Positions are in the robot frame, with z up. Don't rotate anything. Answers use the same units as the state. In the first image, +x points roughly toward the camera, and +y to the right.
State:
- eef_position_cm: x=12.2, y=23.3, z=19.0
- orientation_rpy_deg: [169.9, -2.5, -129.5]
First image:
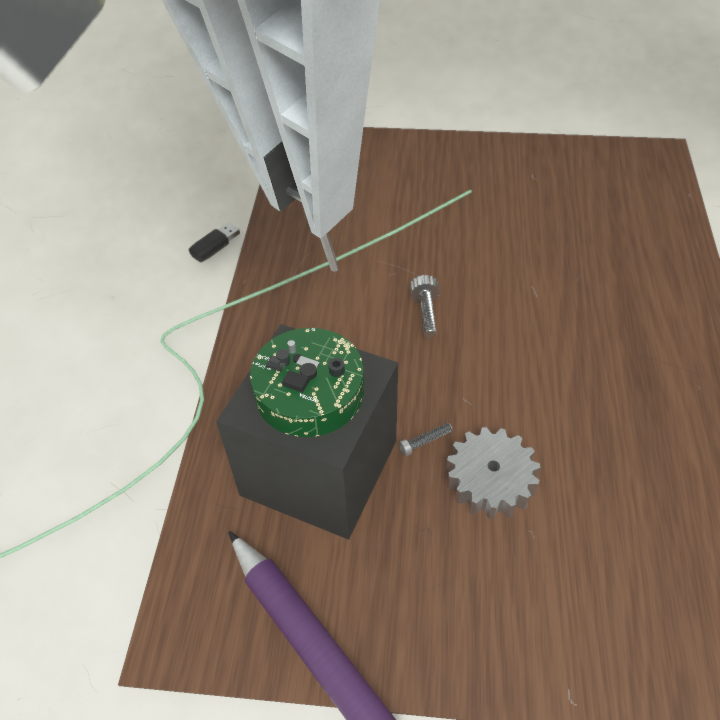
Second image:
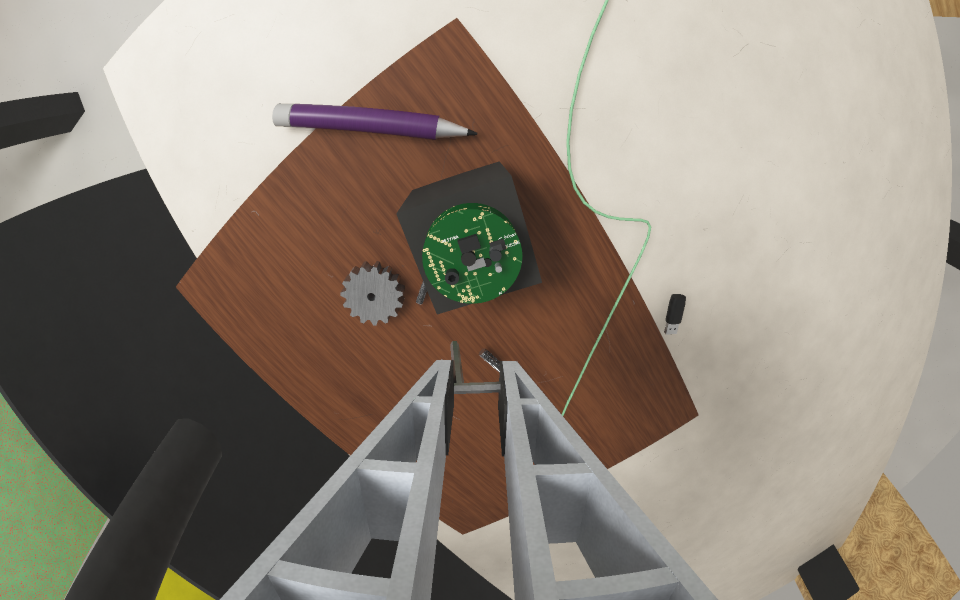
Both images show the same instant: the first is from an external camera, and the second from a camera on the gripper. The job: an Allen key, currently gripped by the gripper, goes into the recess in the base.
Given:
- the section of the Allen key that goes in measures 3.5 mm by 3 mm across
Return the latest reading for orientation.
[169.9, -2.5, -129.5]
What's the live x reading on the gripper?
12.2 cm
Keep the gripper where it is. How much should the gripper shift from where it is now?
x=0.0, y=0.0, z=0.0
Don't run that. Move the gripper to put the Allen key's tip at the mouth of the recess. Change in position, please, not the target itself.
x=0.6, y=-0.2, z=-5.6
